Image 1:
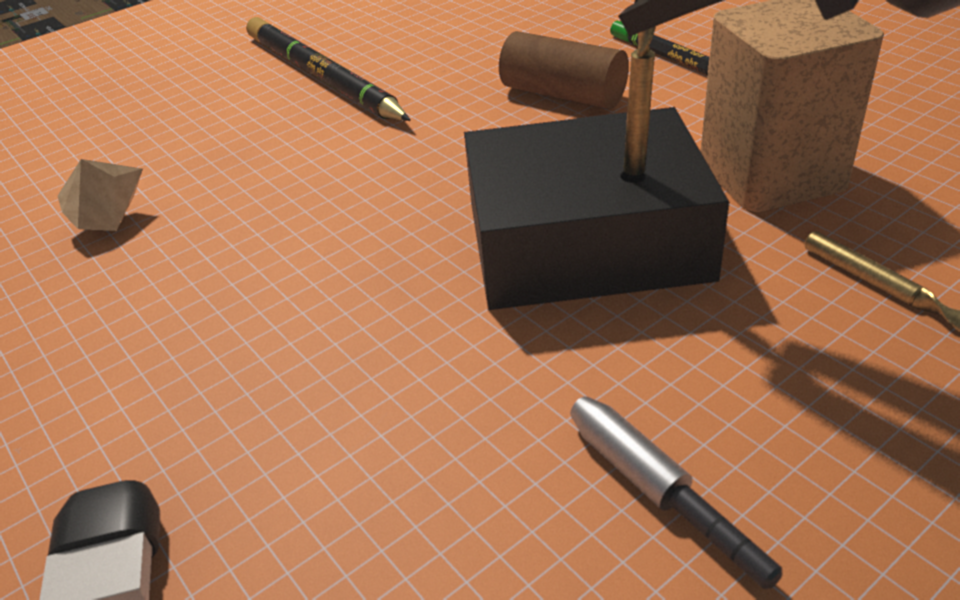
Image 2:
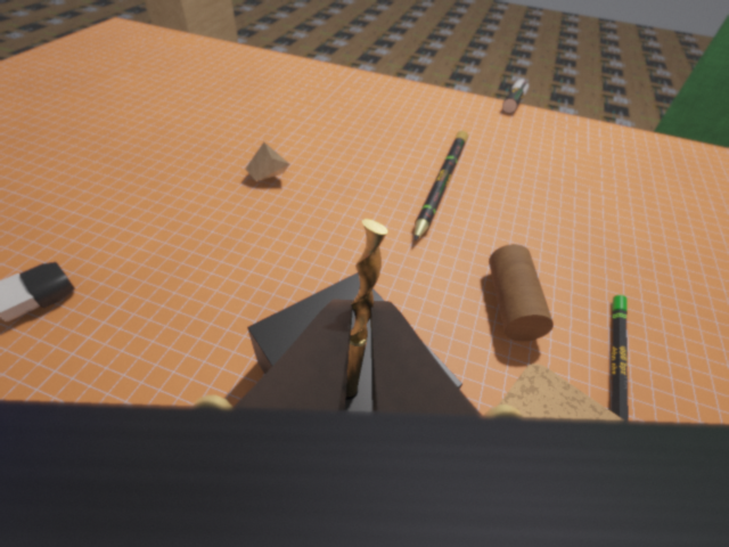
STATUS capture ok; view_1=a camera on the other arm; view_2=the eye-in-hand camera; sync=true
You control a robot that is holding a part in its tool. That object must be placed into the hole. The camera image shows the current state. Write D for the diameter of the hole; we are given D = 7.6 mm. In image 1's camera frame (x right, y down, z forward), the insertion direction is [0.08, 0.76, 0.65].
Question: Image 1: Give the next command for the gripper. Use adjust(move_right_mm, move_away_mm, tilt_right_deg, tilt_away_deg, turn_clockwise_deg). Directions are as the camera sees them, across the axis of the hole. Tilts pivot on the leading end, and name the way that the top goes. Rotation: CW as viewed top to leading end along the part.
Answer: adjust(-0.2, -0.3, -2, -2, 0)
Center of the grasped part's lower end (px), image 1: x=634, y=171
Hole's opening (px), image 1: x=633, y=175
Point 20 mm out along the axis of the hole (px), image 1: x=635, y=118
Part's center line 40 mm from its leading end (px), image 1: x=643, y=47
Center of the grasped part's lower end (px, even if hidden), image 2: x=349, y=389
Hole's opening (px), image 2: x=348, y=390
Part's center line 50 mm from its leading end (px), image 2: x=360, y=316
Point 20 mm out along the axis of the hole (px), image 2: x=349, y=365
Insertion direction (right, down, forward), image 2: [-0.06, 0.65, 0.76]
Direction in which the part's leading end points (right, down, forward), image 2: [-0.10, 0.64, 0.76]
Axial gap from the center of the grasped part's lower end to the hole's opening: 1.4 mm
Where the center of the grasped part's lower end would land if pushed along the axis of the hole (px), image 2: x=348, y=390
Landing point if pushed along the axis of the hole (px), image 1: x=634, y=175

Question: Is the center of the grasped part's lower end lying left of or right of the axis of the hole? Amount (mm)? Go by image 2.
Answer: Right, 0.3 mm

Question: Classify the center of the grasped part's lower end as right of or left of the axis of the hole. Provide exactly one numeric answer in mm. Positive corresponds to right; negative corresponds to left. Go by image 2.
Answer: +0.3
